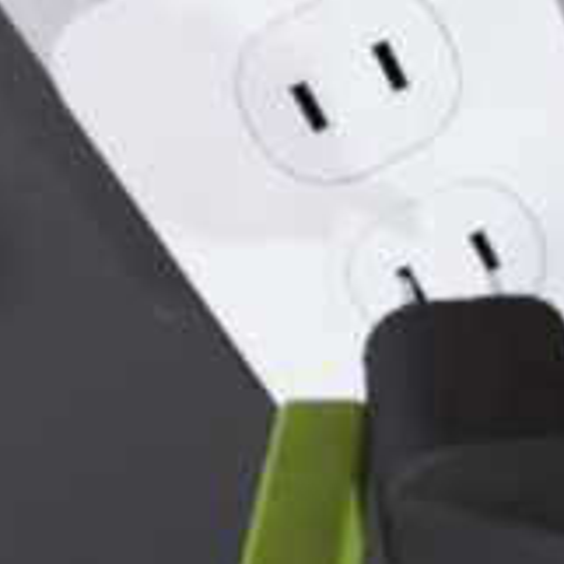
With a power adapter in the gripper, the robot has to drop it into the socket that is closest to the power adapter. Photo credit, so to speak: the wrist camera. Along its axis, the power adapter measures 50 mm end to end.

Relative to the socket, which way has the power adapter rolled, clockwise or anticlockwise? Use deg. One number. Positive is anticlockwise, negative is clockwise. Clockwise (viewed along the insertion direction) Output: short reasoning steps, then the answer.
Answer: Across its tip, its midline runs from [400, 296] to [496, 288]
Matched to the socket, that would run from [405, 313] to [492, 272]
So it's rolled about 24° clockwise
=> -24

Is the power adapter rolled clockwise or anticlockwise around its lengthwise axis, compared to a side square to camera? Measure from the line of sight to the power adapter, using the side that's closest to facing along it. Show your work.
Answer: Across its tip, its midline runs from [400, 296] to [496, 288]
Square to the camera, that would run from [402, 304] to [496, 281]
So it's rolled about 11° clockwise
=> Clockwise

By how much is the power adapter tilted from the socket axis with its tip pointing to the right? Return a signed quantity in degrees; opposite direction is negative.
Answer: -1

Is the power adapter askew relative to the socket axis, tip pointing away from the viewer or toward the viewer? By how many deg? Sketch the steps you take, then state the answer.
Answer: Tip at [449, 292]
30 mm back along its center line: [479, 417]
If it were straight, that would be at [471, 404]
The difference has a component of 15.1 px away from the viewer
At about 6.6 px/mm, that's 15.1 / 6.6 = 2.3 mm
Its back end leans asin(2.3 / 30) = 4° that way, so its tip points toward the viewer
=> Toward, 4°
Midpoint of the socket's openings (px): [448, 268]
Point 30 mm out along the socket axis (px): [469, 368]
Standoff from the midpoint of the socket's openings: 11.6 mm
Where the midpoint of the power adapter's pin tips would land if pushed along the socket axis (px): [441, 258]
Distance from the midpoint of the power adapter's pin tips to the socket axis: 2.1 mm
